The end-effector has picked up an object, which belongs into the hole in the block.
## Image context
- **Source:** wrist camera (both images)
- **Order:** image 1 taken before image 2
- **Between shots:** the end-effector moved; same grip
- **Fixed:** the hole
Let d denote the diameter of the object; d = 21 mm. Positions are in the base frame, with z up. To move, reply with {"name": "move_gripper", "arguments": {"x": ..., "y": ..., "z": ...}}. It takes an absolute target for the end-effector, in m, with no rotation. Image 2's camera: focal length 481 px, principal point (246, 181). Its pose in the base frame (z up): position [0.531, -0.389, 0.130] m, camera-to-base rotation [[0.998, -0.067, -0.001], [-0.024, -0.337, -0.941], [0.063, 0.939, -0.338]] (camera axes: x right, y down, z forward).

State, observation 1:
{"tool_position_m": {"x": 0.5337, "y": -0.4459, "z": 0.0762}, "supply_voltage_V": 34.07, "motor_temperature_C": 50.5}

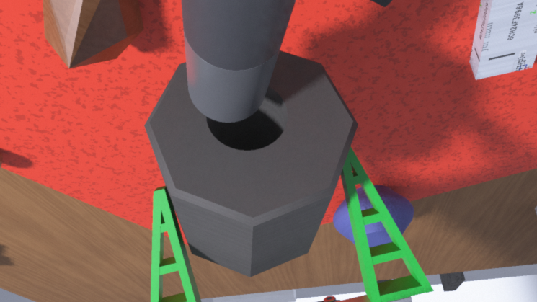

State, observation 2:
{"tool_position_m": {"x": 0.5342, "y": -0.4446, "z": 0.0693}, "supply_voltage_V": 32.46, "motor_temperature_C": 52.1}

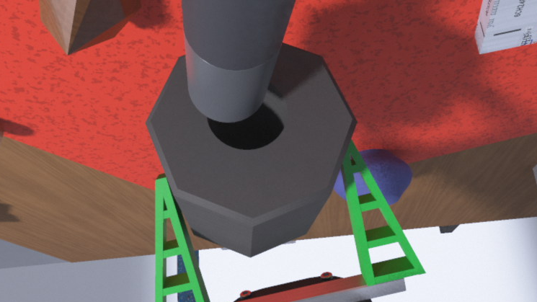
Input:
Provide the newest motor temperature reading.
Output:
52.1 C

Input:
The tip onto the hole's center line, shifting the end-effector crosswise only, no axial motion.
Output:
{"name": "move_gripper", "arguments": {"x": 0.5393, "y": -0.4449, "z": 0.0732}}

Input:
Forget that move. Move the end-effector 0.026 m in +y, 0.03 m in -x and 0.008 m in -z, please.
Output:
{"name": "move_gripper", "arguments": {"x": 0.5042, "y": -0.4186, "z": 0.0613}}
